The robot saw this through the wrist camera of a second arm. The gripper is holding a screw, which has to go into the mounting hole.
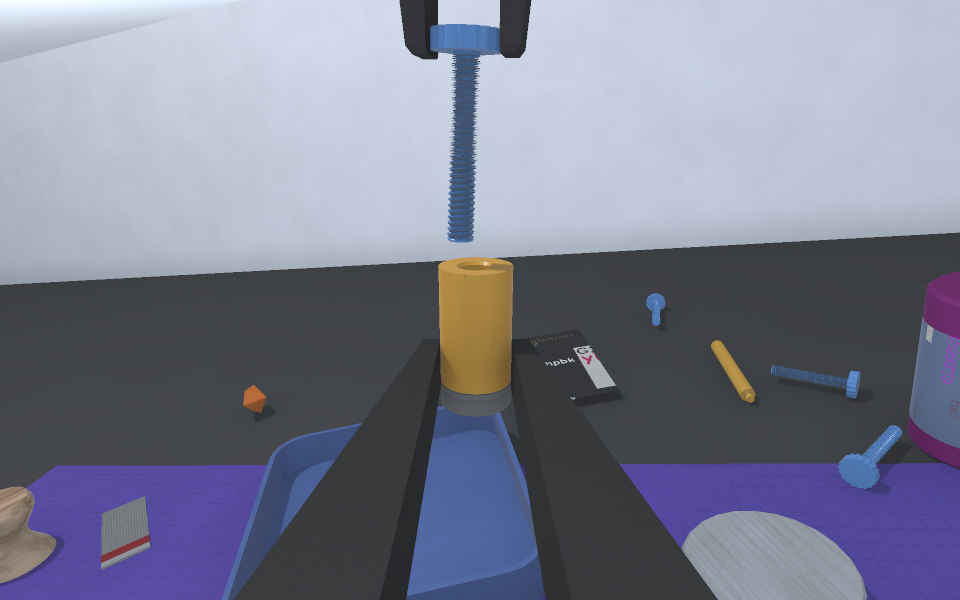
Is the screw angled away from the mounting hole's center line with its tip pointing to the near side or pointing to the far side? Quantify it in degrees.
1 degree to the far side

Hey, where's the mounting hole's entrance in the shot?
[475, 265]

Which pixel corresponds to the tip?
[460, 239]

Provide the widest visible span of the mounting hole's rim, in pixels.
32

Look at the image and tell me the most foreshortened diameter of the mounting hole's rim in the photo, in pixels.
8

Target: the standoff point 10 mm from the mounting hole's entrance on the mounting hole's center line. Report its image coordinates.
[475, 220]

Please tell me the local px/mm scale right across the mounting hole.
4.5

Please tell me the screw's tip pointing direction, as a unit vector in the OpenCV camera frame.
[-0.04, 0.94, 0.33]

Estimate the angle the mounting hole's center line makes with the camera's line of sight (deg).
76

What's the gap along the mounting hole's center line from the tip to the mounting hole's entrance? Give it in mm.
5.7 mm

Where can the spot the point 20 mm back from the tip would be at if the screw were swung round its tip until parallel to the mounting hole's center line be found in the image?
[459, 144]

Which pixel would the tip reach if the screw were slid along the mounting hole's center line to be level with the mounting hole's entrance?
[460, 265]

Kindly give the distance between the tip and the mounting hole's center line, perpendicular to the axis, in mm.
3.4

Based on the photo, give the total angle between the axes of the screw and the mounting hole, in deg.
3
